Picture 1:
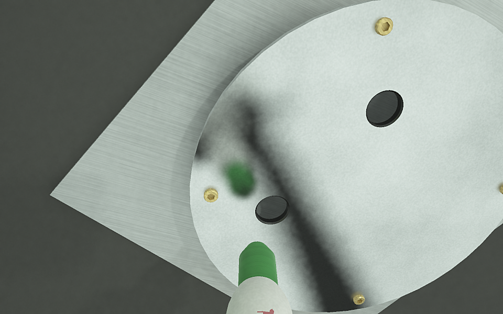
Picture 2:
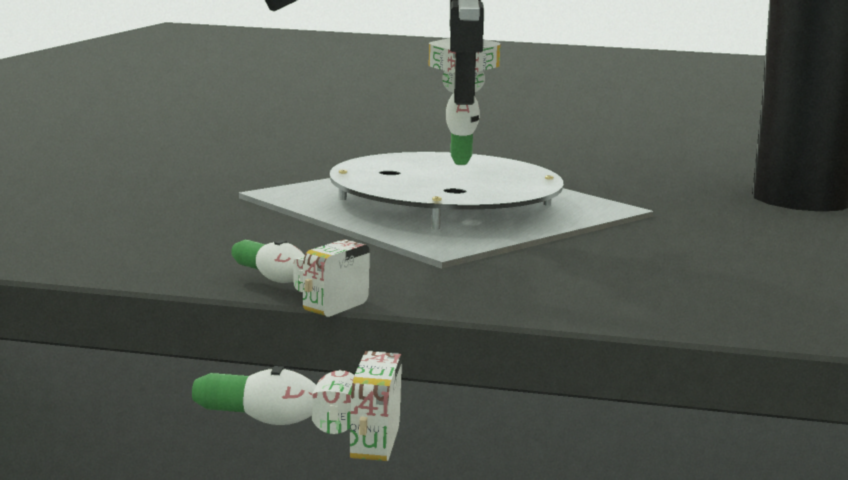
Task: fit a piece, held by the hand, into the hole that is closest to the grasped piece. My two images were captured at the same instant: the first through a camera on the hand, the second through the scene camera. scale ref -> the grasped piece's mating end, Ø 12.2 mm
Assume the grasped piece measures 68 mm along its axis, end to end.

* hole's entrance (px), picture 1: [272, 210]
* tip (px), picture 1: [256, 249]
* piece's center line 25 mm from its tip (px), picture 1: [258, 310]
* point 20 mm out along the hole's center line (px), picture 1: [283, 245]
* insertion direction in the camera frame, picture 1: [-0.13, -0.46, 0.88]
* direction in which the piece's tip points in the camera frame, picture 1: [-0.01, -0.45, 0.90]
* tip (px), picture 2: [461, 163]
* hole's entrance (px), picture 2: [454, 190]
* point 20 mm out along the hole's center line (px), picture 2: [456, 156]
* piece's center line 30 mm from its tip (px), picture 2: [462, 111]
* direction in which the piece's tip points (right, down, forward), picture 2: [-0.02, 0.92, 0.39]
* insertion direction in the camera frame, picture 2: [-0.04, 0.96, 0.27]
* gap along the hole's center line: 0.0180 m
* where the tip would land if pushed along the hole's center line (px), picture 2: [459, 194]
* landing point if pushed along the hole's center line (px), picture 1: [250, 217]

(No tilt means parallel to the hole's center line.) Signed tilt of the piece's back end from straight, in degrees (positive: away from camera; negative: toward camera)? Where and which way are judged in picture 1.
-2°

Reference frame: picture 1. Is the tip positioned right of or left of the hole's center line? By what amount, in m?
left, 0.0093 m
